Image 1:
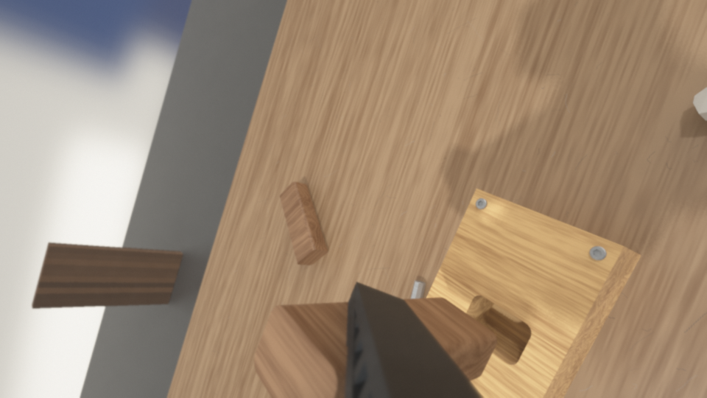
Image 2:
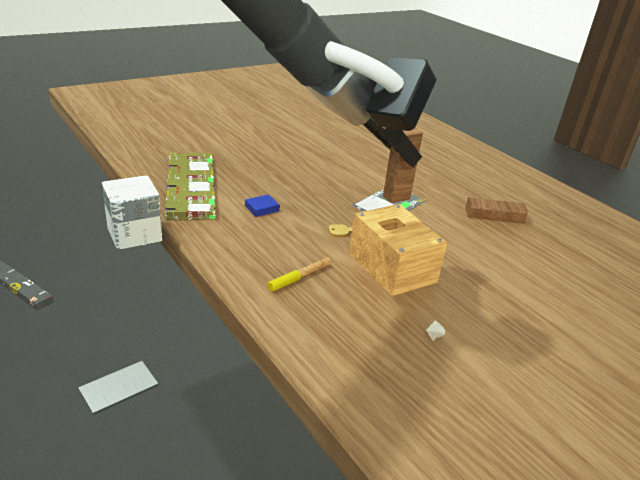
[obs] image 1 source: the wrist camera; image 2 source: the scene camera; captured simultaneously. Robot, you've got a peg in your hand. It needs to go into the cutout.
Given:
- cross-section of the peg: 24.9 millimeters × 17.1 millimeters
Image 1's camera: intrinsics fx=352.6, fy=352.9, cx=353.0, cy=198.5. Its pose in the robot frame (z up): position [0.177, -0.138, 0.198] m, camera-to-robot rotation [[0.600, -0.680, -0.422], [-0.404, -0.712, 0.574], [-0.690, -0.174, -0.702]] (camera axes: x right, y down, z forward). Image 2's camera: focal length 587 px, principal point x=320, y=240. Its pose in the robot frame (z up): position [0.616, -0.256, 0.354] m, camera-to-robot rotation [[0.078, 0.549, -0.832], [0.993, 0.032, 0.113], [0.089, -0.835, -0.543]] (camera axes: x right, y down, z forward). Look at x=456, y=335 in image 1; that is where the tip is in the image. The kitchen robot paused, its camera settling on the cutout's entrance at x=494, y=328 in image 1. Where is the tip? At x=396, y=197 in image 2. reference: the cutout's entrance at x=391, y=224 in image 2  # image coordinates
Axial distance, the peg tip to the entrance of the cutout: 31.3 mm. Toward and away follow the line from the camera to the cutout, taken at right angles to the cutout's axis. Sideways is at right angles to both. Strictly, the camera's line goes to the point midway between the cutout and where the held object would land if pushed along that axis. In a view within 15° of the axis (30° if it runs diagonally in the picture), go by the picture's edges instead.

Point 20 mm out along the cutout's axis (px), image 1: x=471, y=333
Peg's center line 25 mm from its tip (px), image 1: x=415, y=344
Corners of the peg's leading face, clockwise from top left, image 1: x=438, y=293, x=500, y=337, x=477, y=382, x=419, y=334
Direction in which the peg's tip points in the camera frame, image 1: [0.69, 0.17, 0.70]
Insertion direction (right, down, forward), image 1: [0.69, 0.17, 0.70]
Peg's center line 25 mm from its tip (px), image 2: x=400, y=174
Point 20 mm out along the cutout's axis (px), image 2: x=394, y=207
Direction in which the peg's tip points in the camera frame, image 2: [-0.09, 0.84, 0.54]
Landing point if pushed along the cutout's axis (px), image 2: x=391, y=224
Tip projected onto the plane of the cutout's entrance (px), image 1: x=494, y=328
